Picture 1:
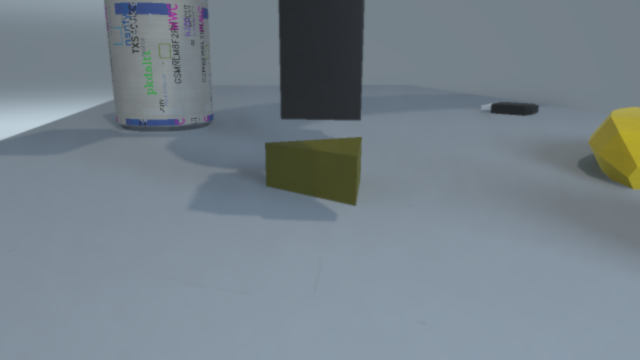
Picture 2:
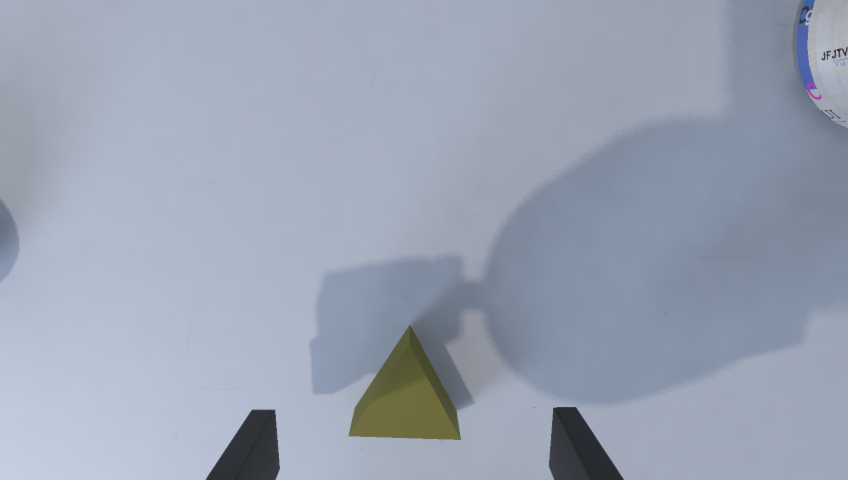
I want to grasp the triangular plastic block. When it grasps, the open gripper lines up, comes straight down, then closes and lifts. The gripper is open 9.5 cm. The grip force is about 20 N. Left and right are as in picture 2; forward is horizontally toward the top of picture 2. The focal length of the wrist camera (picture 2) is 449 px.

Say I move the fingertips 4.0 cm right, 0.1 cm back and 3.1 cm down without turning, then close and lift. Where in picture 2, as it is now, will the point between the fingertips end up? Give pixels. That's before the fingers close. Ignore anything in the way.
[511, 389]

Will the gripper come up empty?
Yes.

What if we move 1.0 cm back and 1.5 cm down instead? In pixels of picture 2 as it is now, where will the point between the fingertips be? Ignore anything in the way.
[415, 435]
